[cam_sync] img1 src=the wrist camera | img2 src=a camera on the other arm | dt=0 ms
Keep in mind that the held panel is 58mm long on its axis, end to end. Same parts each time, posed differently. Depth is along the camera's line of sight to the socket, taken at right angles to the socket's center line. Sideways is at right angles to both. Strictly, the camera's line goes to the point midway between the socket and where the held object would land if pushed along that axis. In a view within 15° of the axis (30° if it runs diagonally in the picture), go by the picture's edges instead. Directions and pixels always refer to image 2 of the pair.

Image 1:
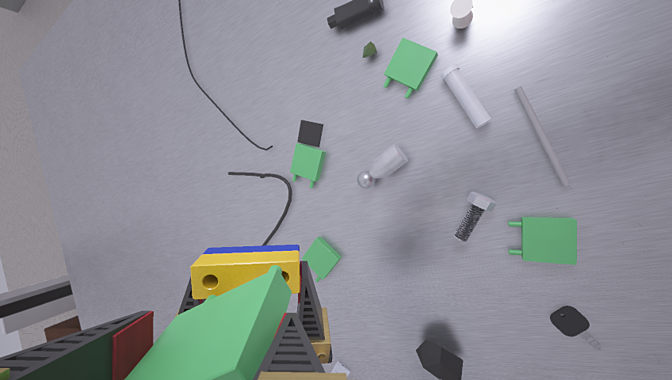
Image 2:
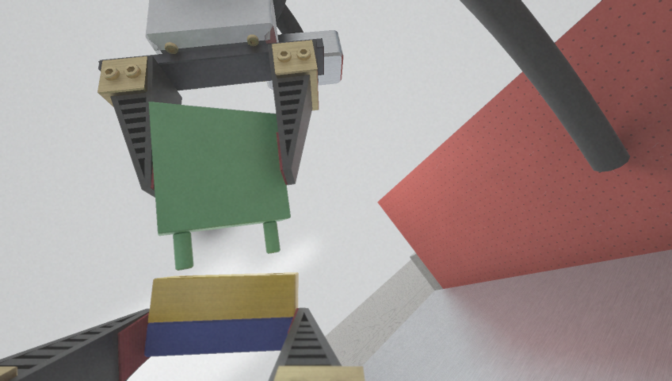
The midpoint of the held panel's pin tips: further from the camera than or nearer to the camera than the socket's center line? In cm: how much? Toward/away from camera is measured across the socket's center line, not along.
Further, 0.01 cm
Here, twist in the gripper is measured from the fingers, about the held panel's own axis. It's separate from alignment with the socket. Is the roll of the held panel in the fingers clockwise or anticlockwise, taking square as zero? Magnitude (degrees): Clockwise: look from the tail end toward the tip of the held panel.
Anticlockwise, 27.7 degrees
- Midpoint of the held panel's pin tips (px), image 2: (232, 260)
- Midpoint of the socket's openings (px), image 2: (231, 274)

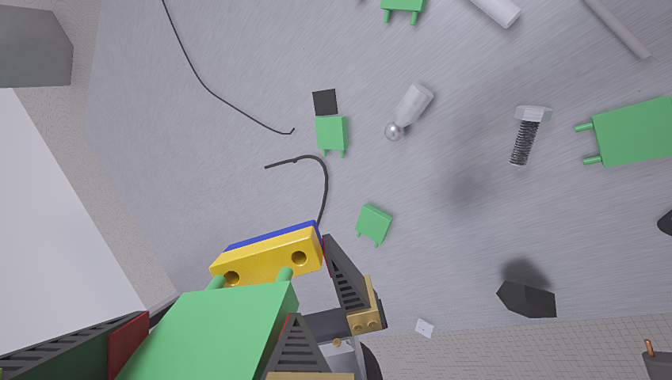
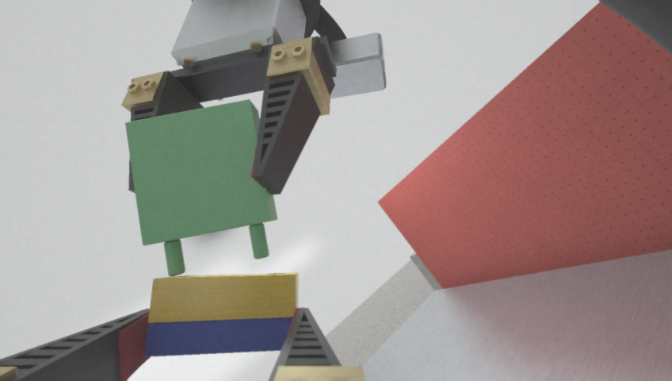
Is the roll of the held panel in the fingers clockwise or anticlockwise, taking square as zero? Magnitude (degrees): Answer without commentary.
Anticlockwise, 14.9 degrees
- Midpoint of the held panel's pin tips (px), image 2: (219, 266)
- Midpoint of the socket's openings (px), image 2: (231, 274)

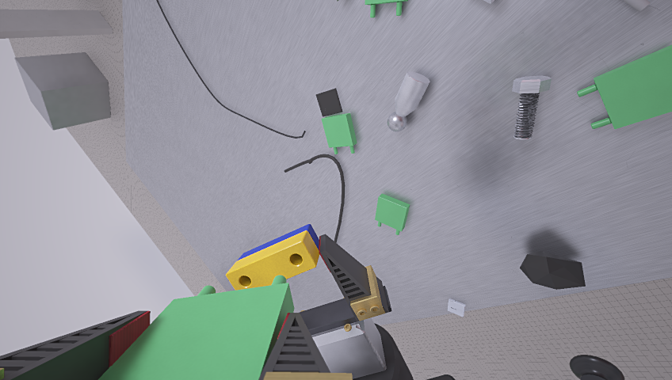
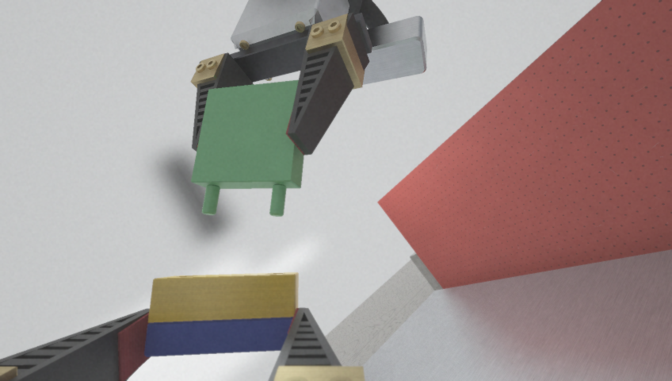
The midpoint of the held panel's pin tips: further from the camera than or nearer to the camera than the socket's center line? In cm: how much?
Further, 0.75 cm
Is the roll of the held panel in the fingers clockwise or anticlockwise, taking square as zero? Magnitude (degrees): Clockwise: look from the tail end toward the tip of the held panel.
Anticlockwise, 9.8 degrees
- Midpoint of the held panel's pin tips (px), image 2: (241, 215)
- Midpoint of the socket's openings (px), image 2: (231, 274)

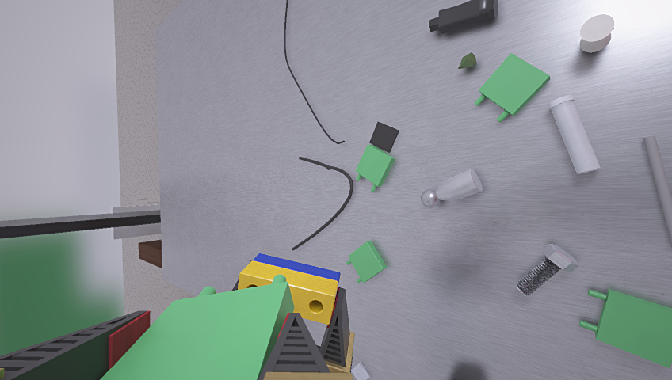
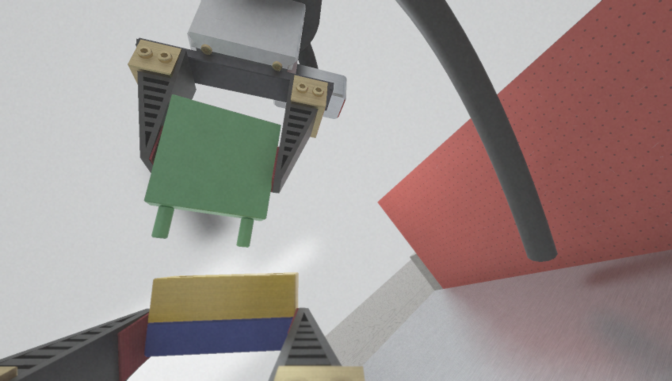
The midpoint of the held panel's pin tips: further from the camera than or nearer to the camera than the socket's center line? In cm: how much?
Further, 1.53 cm
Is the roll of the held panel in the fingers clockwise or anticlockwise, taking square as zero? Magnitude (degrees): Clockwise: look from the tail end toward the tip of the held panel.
Anticlockwise, 11.4 degrees
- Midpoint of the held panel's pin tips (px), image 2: (203, 242)
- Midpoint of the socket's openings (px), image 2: (231, 274)
